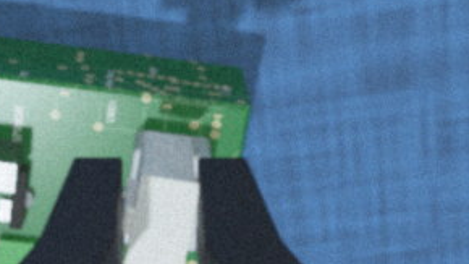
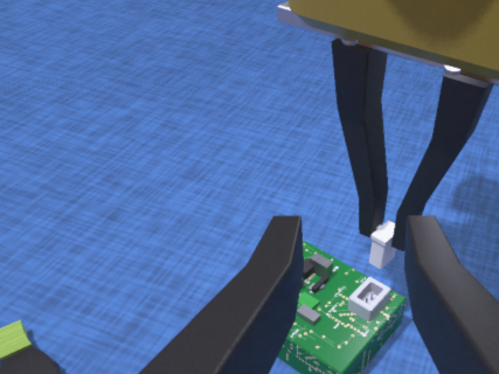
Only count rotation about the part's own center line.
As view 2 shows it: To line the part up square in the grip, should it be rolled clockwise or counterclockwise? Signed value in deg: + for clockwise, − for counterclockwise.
-10
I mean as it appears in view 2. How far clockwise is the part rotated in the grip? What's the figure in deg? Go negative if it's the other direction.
10
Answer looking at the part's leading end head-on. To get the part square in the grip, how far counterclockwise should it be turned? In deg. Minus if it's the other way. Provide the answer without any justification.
-10
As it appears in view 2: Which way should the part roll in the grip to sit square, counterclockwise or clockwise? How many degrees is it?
10° counterclockwise
